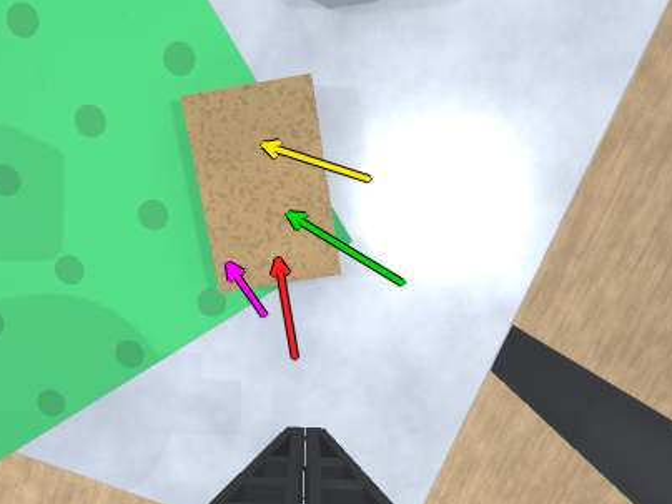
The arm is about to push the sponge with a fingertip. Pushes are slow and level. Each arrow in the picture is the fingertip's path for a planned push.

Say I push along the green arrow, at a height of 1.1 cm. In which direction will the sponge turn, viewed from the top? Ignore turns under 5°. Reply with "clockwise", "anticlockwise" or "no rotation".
clockwise
